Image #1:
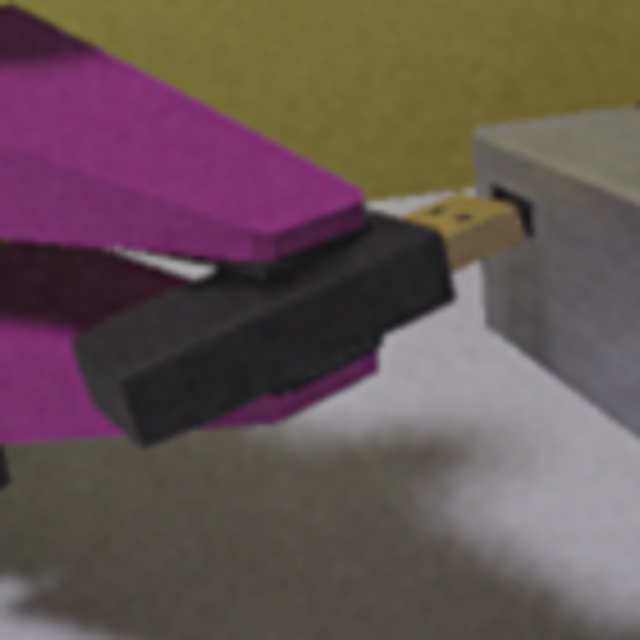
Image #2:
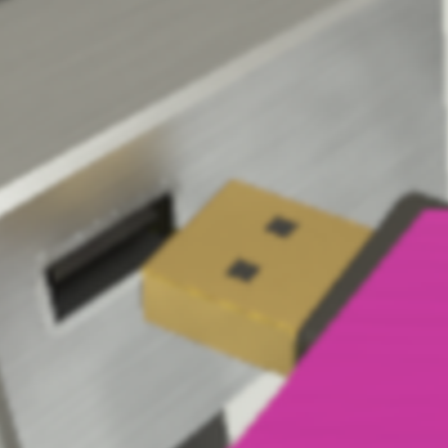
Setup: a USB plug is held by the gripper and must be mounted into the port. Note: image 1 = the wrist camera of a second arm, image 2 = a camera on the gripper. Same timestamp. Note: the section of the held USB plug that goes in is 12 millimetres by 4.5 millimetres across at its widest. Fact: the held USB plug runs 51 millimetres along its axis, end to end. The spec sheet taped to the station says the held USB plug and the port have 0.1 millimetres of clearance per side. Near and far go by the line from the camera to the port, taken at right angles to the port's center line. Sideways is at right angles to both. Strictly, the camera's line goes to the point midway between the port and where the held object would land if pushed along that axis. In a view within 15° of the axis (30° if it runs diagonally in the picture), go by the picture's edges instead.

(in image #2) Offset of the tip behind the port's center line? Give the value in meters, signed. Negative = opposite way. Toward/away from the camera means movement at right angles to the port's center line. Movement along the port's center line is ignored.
0.0016
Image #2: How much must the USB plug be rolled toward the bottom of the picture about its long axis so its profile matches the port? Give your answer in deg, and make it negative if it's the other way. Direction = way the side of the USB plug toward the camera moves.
0
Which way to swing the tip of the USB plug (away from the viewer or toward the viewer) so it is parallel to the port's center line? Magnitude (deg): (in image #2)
15° away
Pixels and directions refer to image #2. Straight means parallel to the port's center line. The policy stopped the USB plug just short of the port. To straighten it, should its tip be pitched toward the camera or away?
Its tip should be pitched away from the camera.
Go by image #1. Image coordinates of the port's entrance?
(512, 210)
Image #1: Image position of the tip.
(491, 215)
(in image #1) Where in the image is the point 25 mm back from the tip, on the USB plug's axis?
(315, 294)
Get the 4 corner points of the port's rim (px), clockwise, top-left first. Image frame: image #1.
(490, 181), (532, 201), (534, 239), (492, 217)
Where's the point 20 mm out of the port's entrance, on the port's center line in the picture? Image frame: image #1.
(358, 236)
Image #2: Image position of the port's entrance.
(114, 255)
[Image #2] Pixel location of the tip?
(187, 246)
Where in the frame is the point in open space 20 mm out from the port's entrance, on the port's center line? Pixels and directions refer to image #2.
(348, 362)
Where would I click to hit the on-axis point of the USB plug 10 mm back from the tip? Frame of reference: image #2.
(320, 297)
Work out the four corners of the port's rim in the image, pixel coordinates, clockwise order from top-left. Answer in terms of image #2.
(41, 267), (171, 186), (180, 243), (54, 327)
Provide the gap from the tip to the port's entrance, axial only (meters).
0.0041
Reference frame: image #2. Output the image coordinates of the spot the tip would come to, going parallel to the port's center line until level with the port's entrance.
(144, 226)
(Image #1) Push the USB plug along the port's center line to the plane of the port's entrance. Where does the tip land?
(522, 209)
